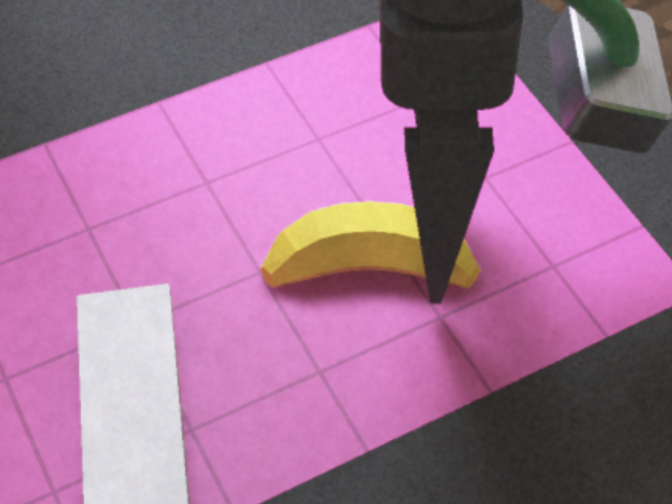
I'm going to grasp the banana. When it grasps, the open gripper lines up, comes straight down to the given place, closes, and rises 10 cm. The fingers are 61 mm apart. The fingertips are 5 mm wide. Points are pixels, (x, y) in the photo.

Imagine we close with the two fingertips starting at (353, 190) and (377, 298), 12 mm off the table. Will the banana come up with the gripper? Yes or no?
Yes
